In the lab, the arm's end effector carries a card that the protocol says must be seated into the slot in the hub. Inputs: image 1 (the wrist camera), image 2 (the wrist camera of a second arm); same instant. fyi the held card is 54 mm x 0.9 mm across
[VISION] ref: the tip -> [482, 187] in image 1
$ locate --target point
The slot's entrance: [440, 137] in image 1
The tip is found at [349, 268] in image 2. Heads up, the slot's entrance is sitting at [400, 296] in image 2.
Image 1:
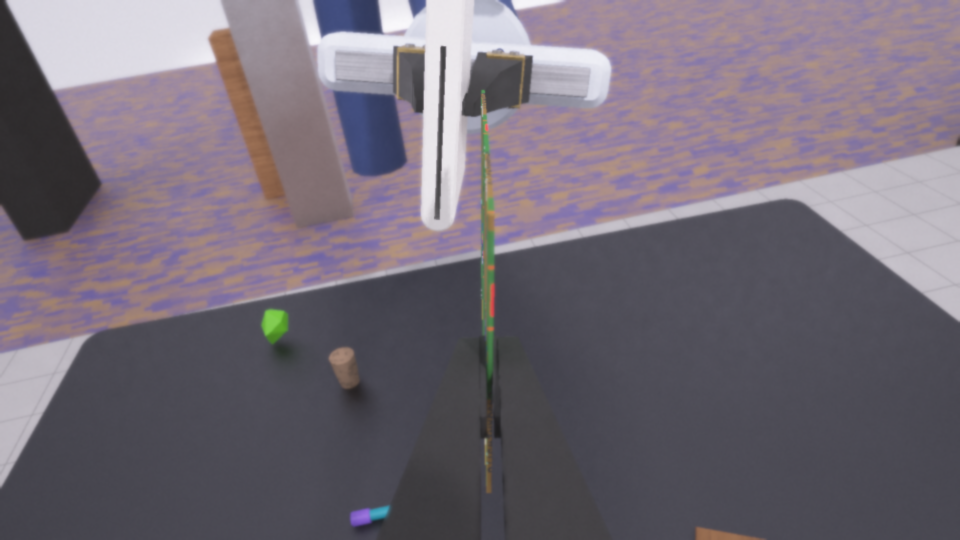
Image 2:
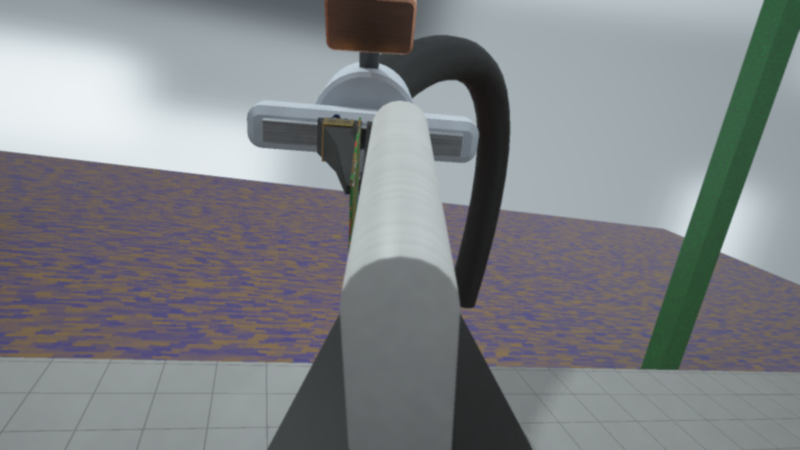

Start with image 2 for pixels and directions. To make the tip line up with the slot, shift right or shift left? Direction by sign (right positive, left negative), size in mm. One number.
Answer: 14.0
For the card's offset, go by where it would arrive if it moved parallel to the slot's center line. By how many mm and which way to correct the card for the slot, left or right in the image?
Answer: 14.0 mm right
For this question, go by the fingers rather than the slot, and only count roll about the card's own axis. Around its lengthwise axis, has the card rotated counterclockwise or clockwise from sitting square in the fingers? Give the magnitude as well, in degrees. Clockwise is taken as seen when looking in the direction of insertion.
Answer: Clockwise, 1 degree
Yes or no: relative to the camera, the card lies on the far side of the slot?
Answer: Yes
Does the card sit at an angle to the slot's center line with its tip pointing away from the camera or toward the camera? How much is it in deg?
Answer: Toward, 4 degrees
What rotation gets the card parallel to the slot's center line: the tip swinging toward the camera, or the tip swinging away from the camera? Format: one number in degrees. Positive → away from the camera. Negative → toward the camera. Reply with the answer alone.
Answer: 4
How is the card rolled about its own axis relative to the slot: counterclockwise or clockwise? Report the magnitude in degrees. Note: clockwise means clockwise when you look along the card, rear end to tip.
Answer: Counterclockwise, 4 degrees
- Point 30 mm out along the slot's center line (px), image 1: [429, 160]
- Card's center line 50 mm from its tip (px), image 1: [485, 267]
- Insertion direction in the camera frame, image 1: [0.03, -0.41, 0.91]
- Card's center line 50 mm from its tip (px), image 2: [355, 206]
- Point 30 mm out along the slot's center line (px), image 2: [400, 237]
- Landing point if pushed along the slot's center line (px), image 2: [340, 321]
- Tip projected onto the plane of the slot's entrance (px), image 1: [485, 164]
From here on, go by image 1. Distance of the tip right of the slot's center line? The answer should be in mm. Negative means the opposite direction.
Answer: 14.3
